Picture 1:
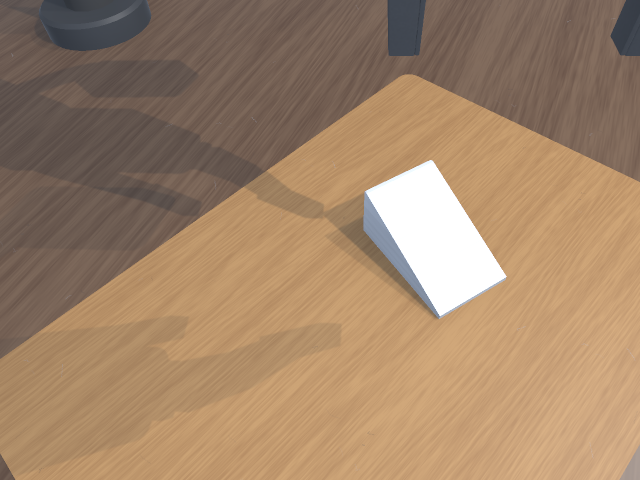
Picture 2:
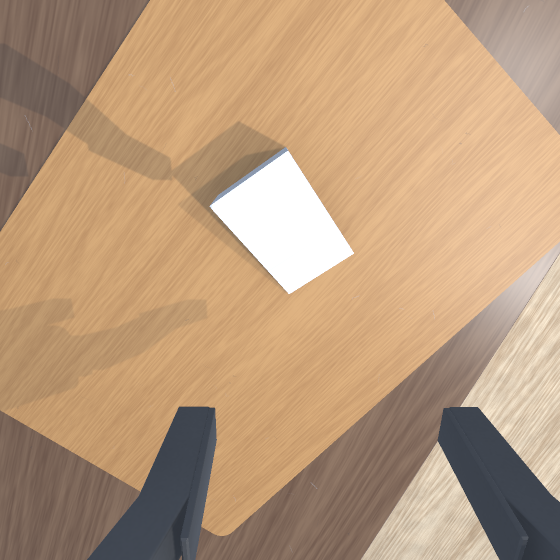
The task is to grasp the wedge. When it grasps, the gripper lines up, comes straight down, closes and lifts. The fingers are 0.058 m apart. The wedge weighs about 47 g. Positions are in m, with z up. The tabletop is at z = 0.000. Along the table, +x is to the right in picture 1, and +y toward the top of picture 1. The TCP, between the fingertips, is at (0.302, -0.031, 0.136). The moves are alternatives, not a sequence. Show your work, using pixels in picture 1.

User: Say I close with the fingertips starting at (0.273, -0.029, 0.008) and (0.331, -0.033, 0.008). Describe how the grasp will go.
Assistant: Open fingertips: (391, 276) and (507, 280)
Their height above the table: 0.008 m
Way in: clear.
The fingers overlap it by 0.008 m from their tips.
They meet a corner or a slope.
That's too steep for friction to hold.
Answer: It slips out of the fingers as they lift.

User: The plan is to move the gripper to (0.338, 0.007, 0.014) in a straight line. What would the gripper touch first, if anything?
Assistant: Path of the gripper's tip: (514, 46) to (507, 212)
Height above the table: 0.136 m to 0.014 m
After 0.121 m, a finger hits the wedge at (433, 194).
Answer: The wedge
